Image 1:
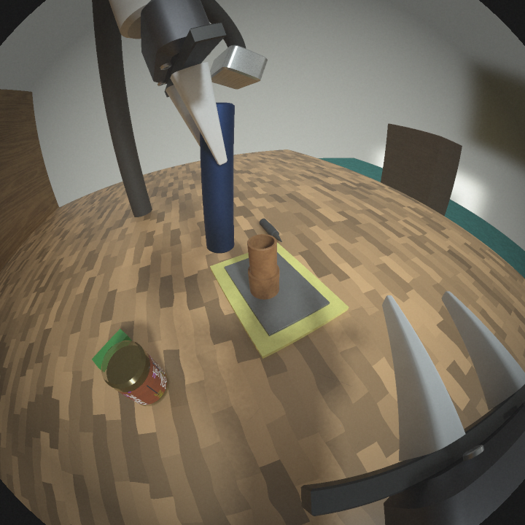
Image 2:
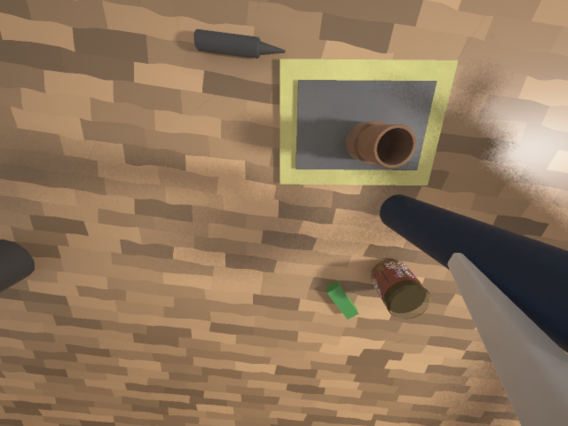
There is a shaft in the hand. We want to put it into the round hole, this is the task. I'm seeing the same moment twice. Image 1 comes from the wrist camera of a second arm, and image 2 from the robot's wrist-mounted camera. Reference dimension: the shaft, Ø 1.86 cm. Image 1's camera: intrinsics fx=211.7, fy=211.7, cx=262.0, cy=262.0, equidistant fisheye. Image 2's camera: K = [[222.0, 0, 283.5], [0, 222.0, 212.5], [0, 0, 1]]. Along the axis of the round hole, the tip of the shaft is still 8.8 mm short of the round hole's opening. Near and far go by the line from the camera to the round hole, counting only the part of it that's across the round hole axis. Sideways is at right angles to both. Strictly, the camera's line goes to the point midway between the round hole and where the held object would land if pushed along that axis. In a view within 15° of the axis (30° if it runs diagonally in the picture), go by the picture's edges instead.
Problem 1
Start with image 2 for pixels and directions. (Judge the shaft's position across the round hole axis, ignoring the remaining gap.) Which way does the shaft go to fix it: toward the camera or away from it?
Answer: Toward the camera, 15.2 mm.
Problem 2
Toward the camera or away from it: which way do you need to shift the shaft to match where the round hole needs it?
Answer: Toward
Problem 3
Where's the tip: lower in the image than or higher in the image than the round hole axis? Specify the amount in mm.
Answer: Lower, 28.9 mm
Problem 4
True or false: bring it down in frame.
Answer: False
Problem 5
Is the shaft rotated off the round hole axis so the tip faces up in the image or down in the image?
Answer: Down
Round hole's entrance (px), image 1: (261, 241)
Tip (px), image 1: (220, 246)
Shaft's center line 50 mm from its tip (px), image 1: (217, 172)
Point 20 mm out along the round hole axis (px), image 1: (260, 217)
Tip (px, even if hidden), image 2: (396, 211)
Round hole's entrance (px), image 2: (395, 147)
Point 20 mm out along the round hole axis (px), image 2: (415, 150)
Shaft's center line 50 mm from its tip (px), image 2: (471, 249)
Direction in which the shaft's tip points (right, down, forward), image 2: [0.00, -0.25, 0.97]
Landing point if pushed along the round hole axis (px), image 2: (388, 205)
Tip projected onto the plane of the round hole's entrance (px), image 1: (222, 257)
